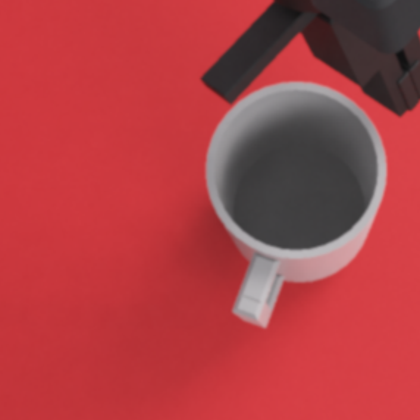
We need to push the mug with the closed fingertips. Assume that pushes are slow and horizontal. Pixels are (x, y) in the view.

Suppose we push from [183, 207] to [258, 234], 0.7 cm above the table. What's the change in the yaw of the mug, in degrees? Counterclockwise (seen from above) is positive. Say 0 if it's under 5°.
13
